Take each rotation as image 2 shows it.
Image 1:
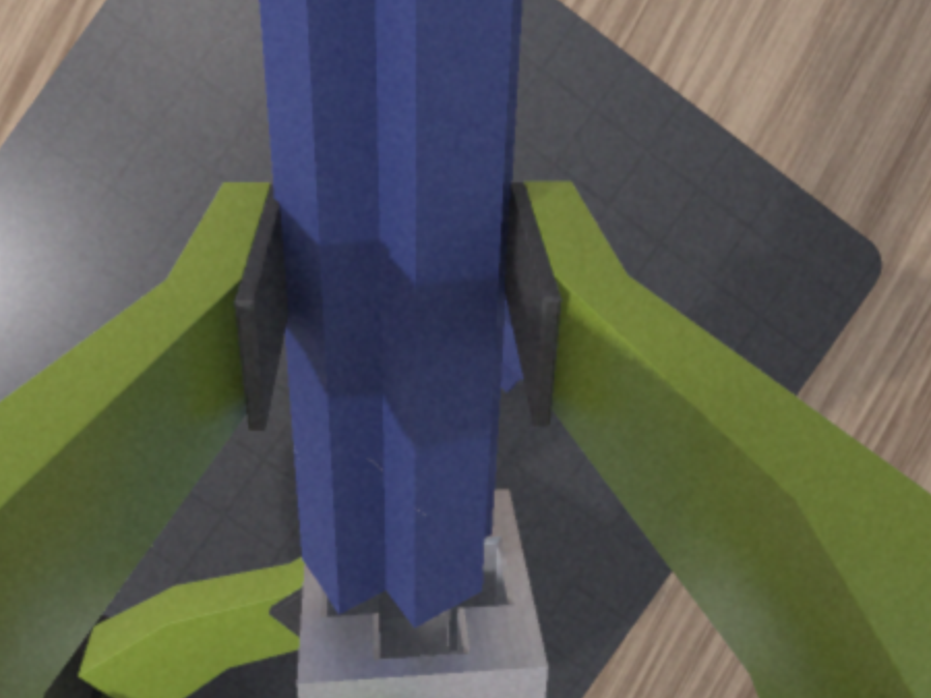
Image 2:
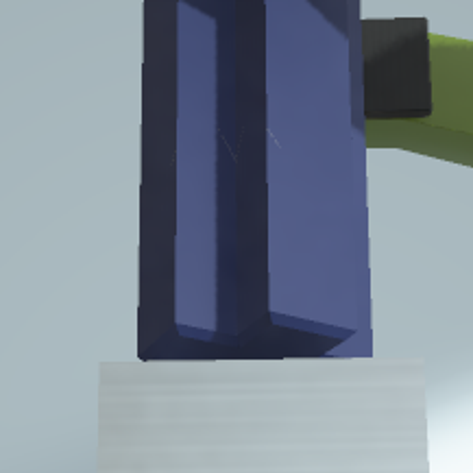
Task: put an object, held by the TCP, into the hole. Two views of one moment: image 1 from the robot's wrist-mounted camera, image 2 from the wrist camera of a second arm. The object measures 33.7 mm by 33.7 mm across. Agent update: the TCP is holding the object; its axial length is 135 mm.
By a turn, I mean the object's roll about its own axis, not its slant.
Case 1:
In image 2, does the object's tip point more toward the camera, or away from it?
toward
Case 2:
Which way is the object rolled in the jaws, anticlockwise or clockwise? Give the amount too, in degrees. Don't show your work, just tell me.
32° clockwise
